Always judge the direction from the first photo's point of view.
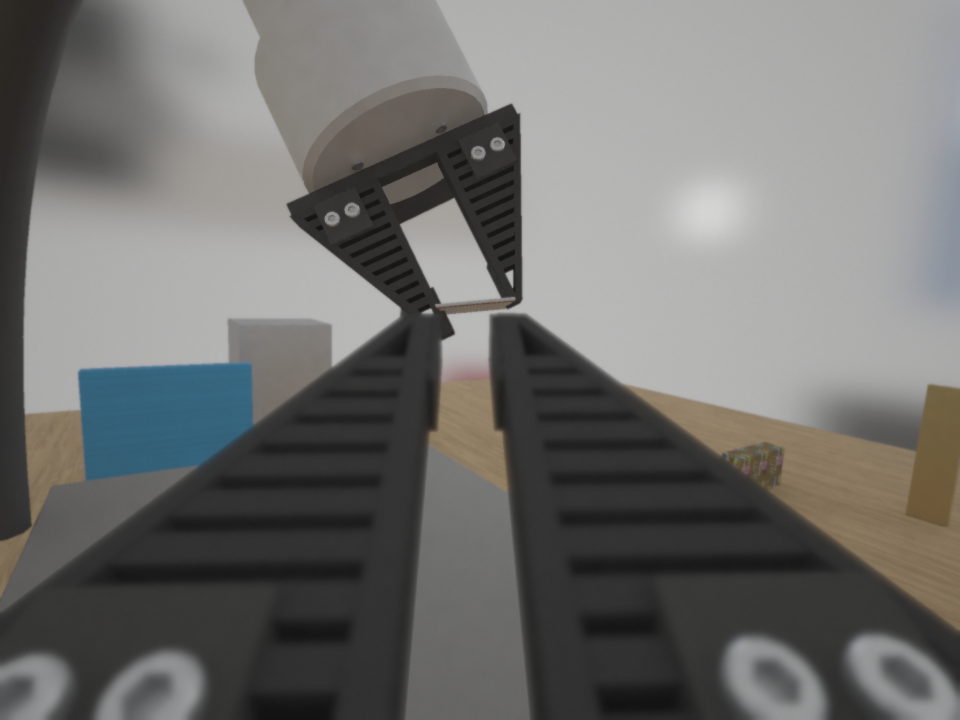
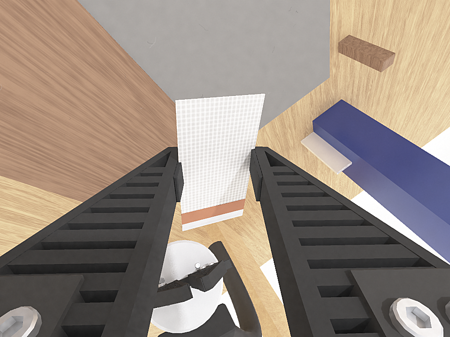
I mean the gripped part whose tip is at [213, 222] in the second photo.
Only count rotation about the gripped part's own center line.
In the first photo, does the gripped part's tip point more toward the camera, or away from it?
toward
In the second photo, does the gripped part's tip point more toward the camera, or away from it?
away
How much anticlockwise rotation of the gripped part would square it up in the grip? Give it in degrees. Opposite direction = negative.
20
